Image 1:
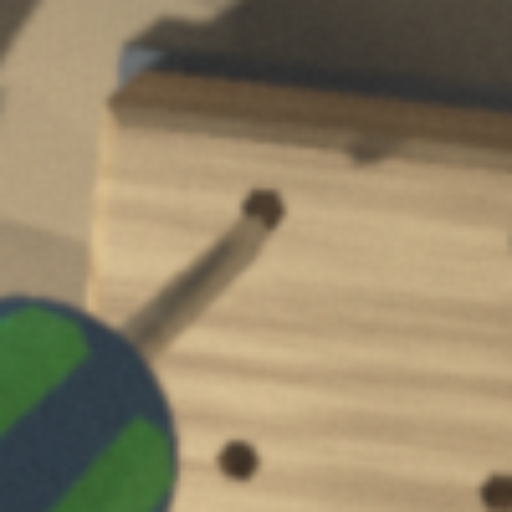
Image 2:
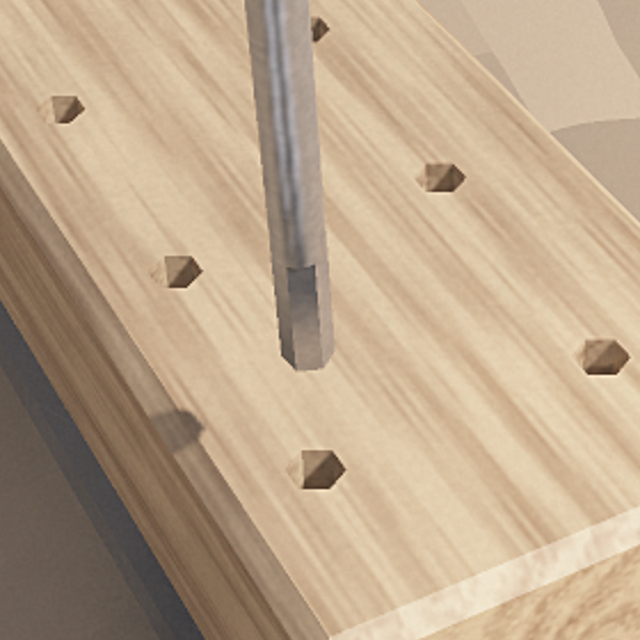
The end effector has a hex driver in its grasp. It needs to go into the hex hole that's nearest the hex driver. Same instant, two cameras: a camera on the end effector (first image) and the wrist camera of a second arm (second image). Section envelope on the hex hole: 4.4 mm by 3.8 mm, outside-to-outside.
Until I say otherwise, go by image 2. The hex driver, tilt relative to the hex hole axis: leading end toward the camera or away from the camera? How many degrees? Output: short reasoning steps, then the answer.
If it were straight, the hex driver would be seen about 47° from end-on
It's seen about 43° from end-on
Its tail end leans 47 - 43 = 4° toward the camera, so its leading end points away from the camera
So: away, 4°

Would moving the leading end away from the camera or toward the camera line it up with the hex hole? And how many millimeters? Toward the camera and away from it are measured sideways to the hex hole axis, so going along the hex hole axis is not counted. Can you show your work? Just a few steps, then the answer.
Image 2: leading end at (308,355), hex hole at (315,469)
Image 1: leading end at (250,235), hex hole at (263,209)
Let g be the gap along the axis, d the offset away from image 2's camera, and s the offset to the right in image 2
s ≈ 0.0 mm
In image 2 it looks 7.7 mm out along the axis: 0.69 g + 0.73 d = 7.7
In image 1 it looks 0.3 mm across the axis (right is positive): 1.0 d + 0.02 s = 0.3
Solving: g = 10.8 mm, d = 0.3 mm
So: toward, 0.3 mm

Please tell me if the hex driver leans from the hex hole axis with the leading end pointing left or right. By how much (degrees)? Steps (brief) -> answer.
Leading end at (308,355)
20 mm back along its center line: (287,127)
If it were straight, that would be at (293,113)
The difference has a component of 6.6 px left
At about 16.66 px/mm, that's 6.6 / 16.66 = 0.4 mm
Its tail end leans asin(0.4 / 20) = 1° that way, so its leading end points right
So: right, 1°

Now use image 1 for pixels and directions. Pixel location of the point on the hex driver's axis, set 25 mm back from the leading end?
(197,286)

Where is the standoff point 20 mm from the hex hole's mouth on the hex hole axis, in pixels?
(234,256)

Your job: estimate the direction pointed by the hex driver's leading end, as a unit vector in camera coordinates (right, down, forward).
[0.04, -0.27, 0.96]

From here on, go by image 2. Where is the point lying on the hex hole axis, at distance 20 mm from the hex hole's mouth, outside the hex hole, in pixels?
(302,255)

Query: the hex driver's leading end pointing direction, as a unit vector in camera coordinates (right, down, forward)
[0.06, 0.64, 0.76]

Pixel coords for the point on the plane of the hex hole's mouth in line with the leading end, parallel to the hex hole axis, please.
(314,466)

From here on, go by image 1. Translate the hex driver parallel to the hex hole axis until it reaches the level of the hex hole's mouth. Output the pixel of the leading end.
(266,210)
